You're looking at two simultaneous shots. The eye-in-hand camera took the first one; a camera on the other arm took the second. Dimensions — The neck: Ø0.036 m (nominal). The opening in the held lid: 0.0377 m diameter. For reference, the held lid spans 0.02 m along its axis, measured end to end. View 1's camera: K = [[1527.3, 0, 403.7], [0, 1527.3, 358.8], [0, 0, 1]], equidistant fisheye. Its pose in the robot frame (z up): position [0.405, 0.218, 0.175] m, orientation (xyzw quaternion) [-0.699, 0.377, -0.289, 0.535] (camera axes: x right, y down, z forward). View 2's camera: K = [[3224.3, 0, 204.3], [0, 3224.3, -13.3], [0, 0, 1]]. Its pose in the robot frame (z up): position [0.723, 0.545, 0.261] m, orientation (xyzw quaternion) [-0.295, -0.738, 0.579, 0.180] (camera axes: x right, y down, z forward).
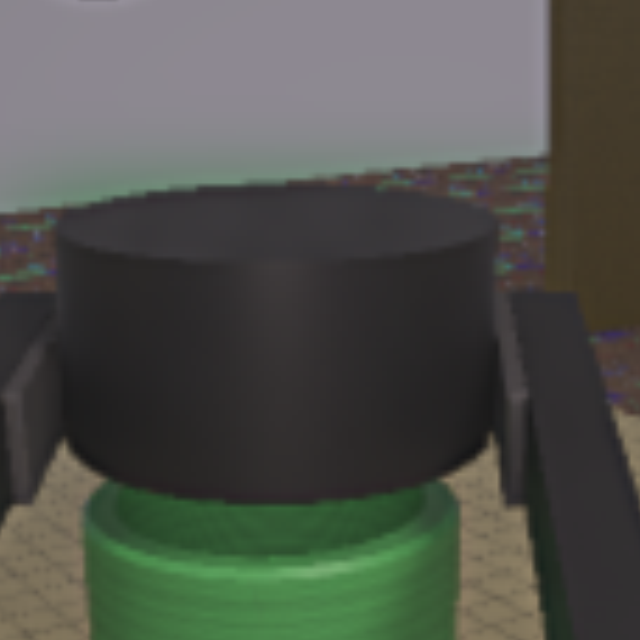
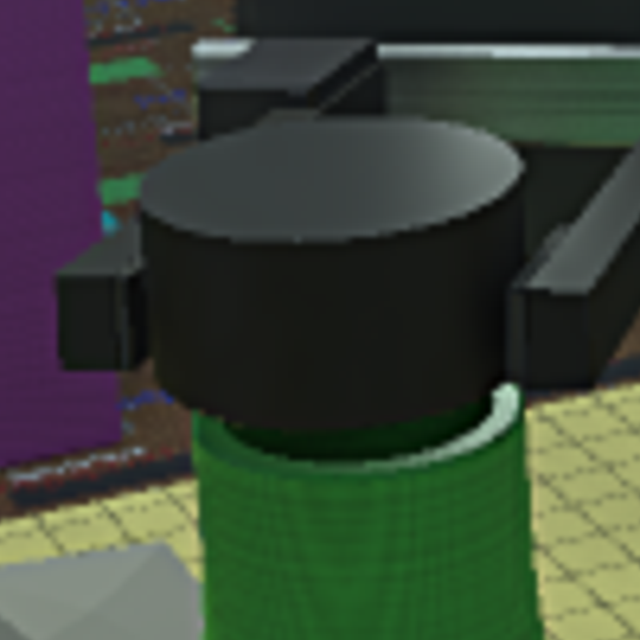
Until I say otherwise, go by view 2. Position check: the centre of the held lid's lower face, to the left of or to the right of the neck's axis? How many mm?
Left, 1 mm

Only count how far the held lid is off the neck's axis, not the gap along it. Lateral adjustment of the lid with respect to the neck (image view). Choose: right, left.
Right

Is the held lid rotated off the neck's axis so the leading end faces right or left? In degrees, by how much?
0°

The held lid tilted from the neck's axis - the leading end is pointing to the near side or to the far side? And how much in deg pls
0°
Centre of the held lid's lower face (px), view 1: [278, 430]
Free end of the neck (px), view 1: [269, 497]
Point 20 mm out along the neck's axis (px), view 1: [264, 290]
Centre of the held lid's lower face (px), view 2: [342, 357]
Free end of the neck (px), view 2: [357, 406]
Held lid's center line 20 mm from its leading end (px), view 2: [328, 178]
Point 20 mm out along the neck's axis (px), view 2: [345, 230]
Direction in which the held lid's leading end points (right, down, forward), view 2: [0.08, 0.96, 0.26]
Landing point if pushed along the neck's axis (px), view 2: [346, 411]
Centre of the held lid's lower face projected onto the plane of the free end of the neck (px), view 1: [280, 492]
